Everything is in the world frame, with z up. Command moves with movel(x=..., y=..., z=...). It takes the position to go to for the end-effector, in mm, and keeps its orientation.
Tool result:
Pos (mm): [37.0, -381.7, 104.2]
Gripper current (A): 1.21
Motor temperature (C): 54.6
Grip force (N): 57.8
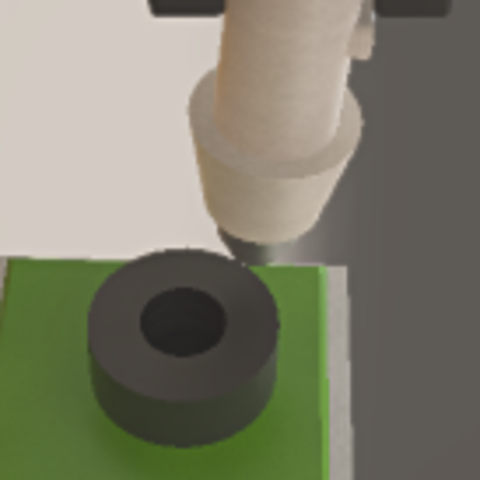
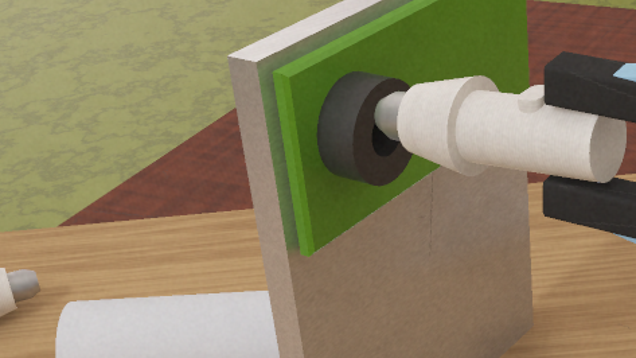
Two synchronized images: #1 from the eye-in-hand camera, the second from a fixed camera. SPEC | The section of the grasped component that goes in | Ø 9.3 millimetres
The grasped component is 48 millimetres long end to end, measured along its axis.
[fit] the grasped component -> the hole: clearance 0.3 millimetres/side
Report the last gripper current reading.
1.21 A

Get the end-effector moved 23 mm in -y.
movel(x=37.0, y=-404.7, z=104.2)
